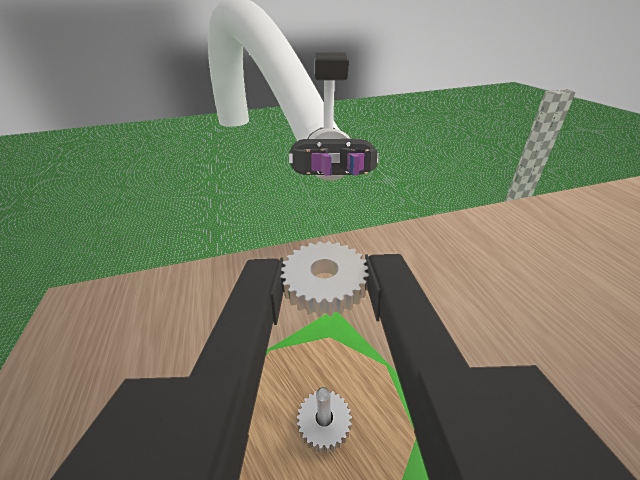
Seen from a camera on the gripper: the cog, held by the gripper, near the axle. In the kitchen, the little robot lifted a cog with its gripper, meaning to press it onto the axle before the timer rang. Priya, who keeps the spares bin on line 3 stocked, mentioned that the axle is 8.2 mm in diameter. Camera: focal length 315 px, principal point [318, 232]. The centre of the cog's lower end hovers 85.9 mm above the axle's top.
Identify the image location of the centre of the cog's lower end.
[324, 282]
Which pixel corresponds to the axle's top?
[323, 392]
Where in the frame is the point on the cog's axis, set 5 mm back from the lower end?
[324, 273]
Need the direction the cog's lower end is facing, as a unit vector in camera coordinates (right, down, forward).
[0.04, 0.80, 0.59]
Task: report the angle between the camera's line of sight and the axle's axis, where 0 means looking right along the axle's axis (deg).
27°
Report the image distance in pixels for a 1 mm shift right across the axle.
1.8
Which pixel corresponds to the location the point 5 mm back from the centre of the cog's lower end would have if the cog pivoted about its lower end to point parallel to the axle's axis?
[324, 273]
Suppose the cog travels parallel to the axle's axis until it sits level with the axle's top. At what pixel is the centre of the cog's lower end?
[328, 391]
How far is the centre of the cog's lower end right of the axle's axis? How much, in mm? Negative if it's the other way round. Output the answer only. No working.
3
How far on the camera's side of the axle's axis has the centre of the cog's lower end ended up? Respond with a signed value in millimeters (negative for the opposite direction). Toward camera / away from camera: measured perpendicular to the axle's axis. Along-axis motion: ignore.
0
